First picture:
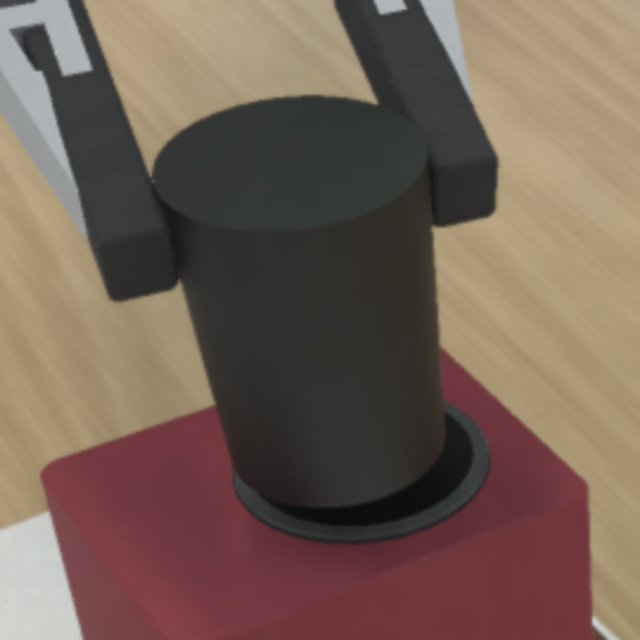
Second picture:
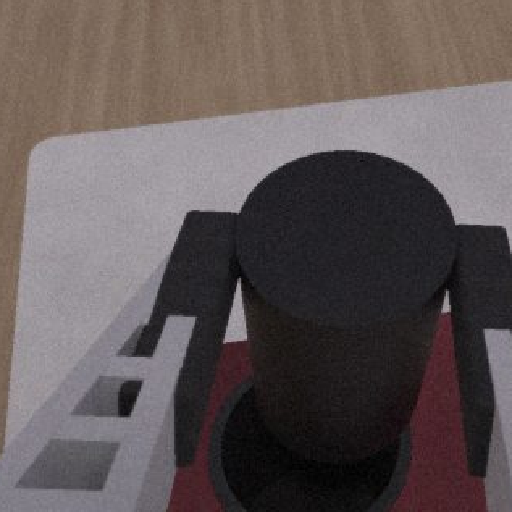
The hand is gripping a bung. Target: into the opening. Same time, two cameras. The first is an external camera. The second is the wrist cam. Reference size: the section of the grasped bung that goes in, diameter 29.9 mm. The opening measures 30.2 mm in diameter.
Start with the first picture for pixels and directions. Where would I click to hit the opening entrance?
[361, 457]
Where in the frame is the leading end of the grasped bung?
[338, 440]
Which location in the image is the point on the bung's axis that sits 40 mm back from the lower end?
[291, 163]
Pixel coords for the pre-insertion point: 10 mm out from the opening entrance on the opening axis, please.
[353, 396]
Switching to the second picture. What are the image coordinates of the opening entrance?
[311, 441]
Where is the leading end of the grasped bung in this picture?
[337, 383]
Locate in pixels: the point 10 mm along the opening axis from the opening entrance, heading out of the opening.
[310, 410]
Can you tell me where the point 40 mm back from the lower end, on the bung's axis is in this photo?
[347, 232]
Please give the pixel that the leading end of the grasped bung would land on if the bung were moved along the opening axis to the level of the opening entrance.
[337, 407]
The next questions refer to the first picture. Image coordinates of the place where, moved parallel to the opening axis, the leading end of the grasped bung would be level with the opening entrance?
[344, 490]
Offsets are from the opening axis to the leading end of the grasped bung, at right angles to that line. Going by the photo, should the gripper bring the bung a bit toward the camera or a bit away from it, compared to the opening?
A bit away from the camera, 6.9 mm.
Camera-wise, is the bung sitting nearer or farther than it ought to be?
nearer
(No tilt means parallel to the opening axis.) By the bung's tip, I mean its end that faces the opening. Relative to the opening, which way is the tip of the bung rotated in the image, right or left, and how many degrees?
Right, 2 degrees
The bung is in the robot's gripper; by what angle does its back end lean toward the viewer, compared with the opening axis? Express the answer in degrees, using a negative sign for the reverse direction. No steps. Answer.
1
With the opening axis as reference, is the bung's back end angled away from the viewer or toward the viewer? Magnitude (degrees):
toward, 1 degree
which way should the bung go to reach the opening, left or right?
right
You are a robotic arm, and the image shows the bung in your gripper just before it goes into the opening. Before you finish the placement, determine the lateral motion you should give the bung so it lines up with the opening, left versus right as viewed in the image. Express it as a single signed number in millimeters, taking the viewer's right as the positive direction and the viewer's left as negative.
+2.7 mm
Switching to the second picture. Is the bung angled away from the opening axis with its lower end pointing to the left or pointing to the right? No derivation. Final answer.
left
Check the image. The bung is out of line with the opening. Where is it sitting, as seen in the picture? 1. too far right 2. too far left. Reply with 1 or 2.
1
